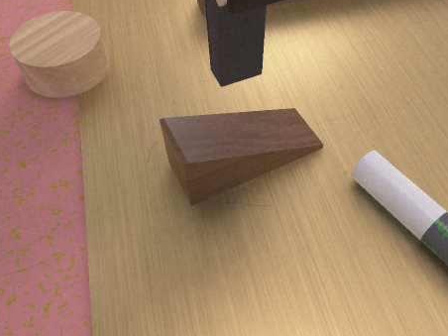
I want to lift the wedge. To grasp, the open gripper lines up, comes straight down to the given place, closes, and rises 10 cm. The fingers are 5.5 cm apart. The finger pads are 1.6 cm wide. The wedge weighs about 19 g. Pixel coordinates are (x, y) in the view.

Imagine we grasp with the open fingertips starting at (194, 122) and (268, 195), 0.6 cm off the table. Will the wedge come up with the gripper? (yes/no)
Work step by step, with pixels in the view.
Way in: clear.
The fingers overlap it by 2.0 cm from their tips.
Width at the pads: 3.0 cm
Once gripped, the pads press on it about 5° from head-on.
Weight: about 19 g
Center of mass: (228, 149), 0.0 cm horizontally from the middle of where it's gripped
The pads can hold that.
Answer: yes
